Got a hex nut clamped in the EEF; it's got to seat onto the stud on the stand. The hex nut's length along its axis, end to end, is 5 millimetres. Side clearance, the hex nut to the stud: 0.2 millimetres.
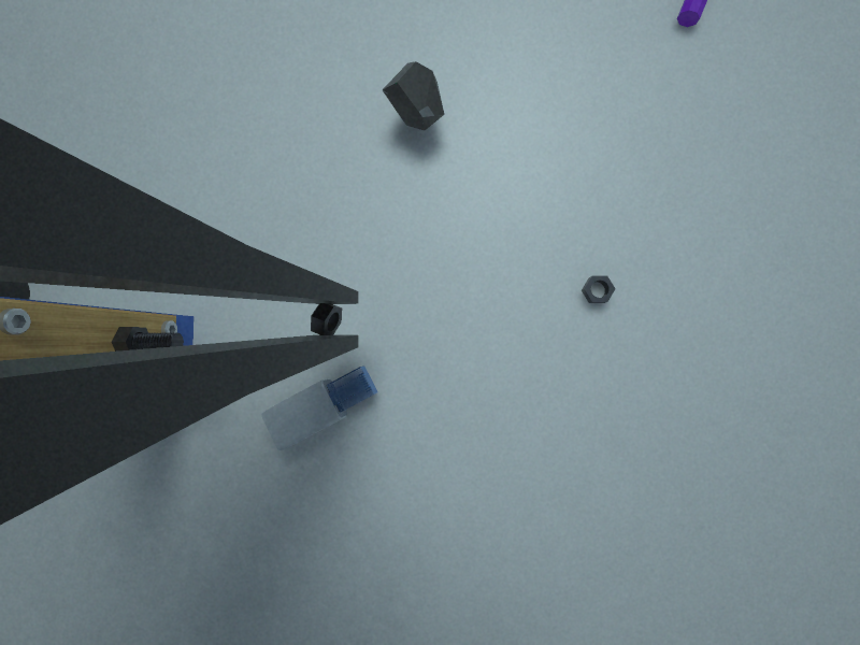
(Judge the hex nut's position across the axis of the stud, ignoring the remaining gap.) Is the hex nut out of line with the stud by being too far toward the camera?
No

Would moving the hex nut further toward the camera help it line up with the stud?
Yes

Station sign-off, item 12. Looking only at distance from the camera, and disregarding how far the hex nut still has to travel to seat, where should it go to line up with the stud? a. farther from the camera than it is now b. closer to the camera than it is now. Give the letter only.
b

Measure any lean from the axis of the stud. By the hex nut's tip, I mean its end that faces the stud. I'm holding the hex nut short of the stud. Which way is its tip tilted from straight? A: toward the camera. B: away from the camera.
B

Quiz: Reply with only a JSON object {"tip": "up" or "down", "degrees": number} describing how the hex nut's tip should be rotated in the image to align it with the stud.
{"tip": "down", "degrees": 20}

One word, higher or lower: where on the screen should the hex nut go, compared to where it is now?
lower

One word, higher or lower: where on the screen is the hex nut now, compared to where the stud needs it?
higher

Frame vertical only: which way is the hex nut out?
Toward the top
